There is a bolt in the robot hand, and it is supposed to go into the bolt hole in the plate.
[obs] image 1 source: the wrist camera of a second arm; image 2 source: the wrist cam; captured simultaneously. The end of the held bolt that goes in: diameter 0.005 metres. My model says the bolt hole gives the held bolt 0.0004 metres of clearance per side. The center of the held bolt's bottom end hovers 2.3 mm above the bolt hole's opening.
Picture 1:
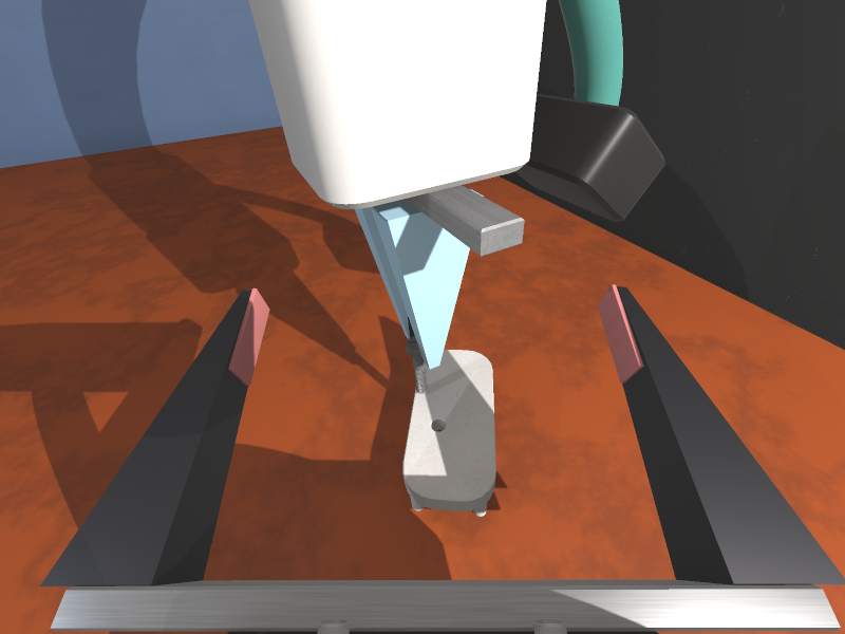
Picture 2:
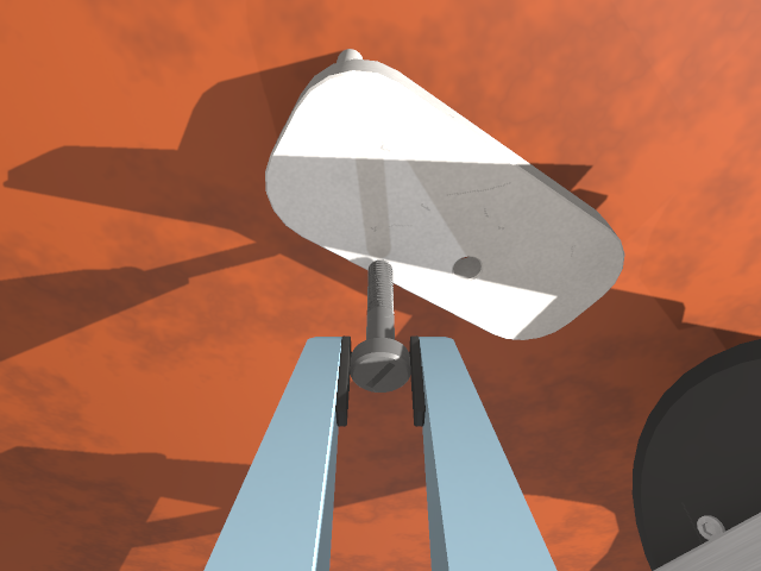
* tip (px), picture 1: (422, 389)
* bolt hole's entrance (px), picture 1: (438, 424)
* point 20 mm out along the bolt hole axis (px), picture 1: (436, 392)
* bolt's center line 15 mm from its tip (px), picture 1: (419, 365)
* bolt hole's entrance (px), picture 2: (467, 269)
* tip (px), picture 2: (380, 268)
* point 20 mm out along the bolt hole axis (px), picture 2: (484, 337)
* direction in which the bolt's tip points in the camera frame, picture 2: [0.00, -0.63, 0.78]
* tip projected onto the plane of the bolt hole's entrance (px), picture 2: (380, 262)
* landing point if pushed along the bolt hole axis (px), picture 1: (422, 392)
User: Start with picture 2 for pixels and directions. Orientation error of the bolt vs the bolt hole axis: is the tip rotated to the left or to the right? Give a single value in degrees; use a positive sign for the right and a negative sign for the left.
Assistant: 0
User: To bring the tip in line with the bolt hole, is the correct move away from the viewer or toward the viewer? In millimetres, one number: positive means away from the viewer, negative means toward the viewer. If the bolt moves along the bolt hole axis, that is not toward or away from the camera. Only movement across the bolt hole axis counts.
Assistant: 4.6
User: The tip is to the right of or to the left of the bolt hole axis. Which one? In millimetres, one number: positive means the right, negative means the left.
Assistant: -17.6
